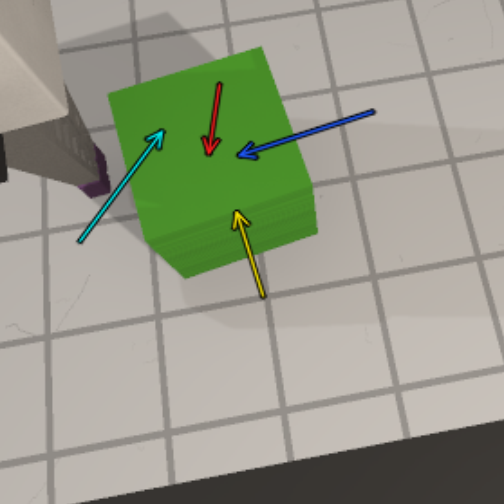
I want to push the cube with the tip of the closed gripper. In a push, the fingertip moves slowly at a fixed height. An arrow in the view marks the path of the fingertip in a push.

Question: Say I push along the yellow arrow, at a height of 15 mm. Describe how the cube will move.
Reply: It slides along with almost no turn.

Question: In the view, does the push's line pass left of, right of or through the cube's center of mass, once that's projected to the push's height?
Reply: Through it

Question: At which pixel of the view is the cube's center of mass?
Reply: (221, 169)

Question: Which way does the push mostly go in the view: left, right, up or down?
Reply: up

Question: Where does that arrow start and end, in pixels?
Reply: From (263, 296) to (236, 212)
